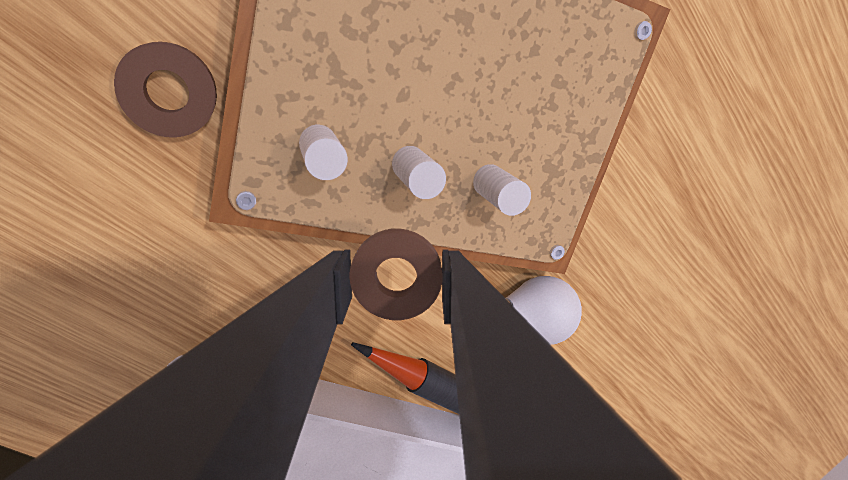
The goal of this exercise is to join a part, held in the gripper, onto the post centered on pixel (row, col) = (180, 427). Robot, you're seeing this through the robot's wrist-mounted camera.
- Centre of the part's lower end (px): [397, 271]
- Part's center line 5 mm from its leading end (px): [396, 277]
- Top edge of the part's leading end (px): [396, 228]
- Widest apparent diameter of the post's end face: 39 px
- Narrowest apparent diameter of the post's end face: 36 px
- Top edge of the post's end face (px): [427, 161]
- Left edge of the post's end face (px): [408, 182]
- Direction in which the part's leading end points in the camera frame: [0.00, -0.29, 0.96]
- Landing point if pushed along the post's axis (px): [392, 262]
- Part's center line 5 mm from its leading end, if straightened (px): [401, 279]
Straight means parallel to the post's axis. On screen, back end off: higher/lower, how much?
Higher, 8°
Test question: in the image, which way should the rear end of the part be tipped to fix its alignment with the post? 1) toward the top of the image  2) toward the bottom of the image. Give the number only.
2
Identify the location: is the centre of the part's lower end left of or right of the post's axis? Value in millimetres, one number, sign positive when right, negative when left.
-11.5
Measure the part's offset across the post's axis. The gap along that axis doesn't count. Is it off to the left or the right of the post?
left
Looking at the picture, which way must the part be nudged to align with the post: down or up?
Up
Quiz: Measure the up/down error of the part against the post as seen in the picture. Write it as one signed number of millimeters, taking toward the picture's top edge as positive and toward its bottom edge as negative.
-25.6 mm
